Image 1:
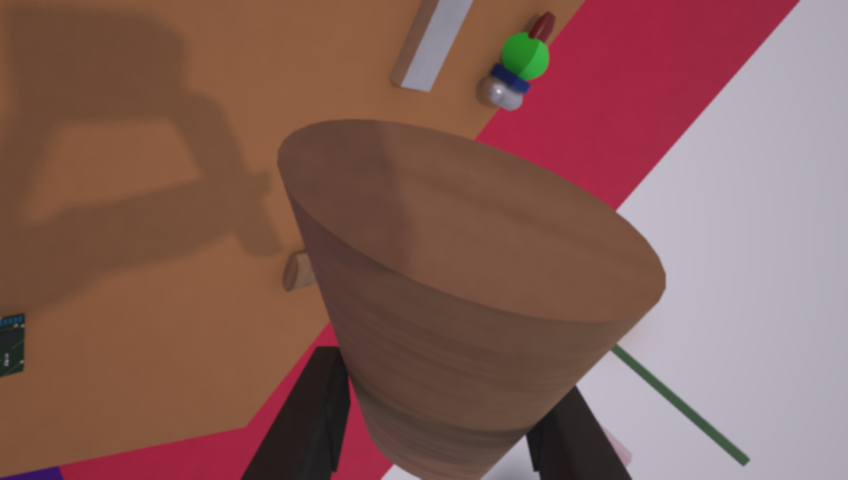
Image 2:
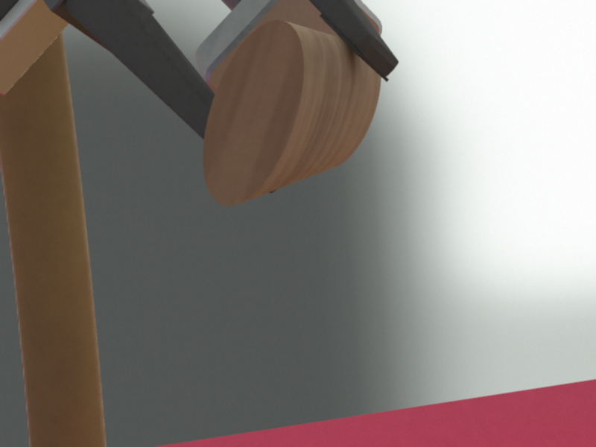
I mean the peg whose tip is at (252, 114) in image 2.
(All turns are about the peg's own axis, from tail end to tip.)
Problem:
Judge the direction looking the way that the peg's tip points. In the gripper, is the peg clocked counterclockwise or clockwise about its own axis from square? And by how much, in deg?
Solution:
clockwise, 25 deg

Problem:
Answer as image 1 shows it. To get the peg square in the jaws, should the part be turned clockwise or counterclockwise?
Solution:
counterclockwise

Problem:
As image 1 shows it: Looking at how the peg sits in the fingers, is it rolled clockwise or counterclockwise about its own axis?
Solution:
clockwise

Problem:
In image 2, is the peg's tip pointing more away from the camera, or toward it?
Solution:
toward
